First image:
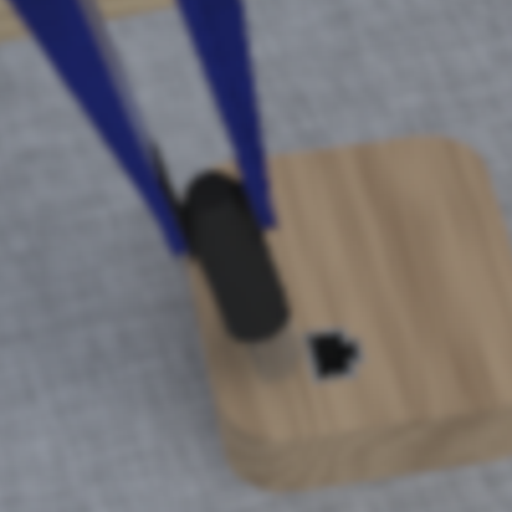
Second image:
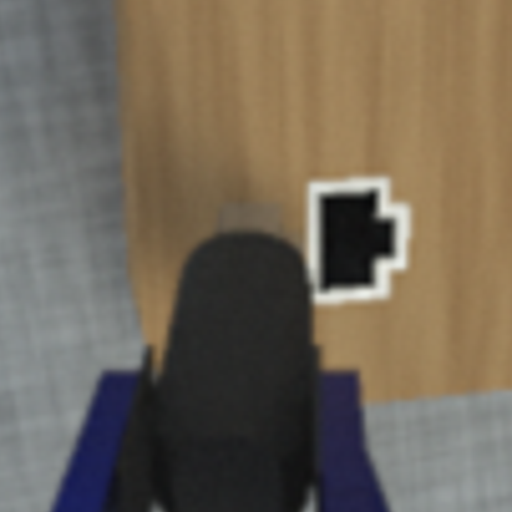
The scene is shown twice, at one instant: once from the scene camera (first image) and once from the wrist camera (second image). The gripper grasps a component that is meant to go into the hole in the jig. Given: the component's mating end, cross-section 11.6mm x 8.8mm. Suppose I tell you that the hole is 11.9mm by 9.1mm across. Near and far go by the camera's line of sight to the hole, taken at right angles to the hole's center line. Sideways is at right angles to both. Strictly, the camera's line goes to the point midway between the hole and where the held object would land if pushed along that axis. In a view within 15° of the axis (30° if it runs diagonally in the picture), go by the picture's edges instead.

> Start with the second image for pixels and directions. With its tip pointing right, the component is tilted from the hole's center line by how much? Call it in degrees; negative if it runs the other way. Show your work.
Tip at x=252, y=251
50 mm back along its center line: x=228, y=490
If it were straight, that would be at x=363, y=473
The difference has a component of 124.5 px left
At about 12.9 px/mm, that's 124.5 / 12.9 = 9.7 mm
Its rear end leans asin(9.7 / 50) = 11° that way, so its tip points right
Answer: 11

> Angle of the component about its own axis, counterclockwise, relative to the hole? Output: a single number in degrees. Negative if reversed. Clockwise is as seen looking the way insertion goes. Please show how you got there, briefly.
Across its tip, its midline runs from x=211, y=251 to x=292, y=251
Matched to the hole, that would run from x=211, y=251 to x=292, y=251
So it's rolled about 0°
Answer: 0

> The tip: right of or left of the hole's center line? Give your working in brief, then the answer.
Tip at x=252, y=251, hole at x=348, y=241
Gap along the axis ≈ 0.9 mm
Pushed straight in, it lands at x=251, y=248
Its miss has a component of 87.3 px left
Scale that way ≈ 9.11 px/mm
Offset = 87.3 / 9.11 = 9.6 mm
Answer: Left

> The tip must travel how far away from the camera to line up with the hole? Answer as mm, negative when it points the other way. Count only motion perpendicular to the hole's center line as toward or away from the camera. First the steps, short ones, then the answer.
The second image: tip at x=252, y=251, hole at x=348, y=241
The first image: tip at x=275, y=359, hole at x=329, y=354
Let g be the gap along the axis, d the offset away from the second image's camera, and s the offset to the right in the second image
s ≈ -9.6 mm
In the second image it looks -5.0 mm out along the axis: 0.41 g + 0.91 d + 0.06 s = -5.0
In the first image it looks -0.6 mm out along the axis: 0.67 g - 0.59 d + 0.45 s = -0.6
Solving: g = 0.9 mm, d = -5.3 mm
Answer: 5.3

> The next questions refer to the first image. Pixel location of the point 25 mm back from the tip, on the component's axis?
x=243, y=279

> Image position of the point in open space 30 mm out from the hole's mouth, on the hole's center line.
x=326, y=248

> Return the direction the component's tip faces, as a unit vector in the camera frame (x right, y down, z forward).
[0.19, 0.62, 0.76]

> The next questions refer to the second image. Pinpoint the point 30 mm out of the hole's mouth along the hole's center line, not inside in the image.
x=423, y=352

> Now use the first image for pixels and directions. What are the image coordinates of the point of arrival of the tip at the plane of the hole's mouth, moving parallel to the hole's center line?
x=275, y=362

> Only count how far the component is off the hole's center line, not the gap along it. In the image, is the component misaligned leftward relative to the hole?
Yes

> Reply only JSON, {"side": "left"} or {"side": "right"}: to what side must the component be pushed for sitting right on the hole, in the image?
{"side": "right"}

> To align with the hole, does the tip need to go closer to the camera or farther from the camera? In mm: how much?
1.5 mm farther
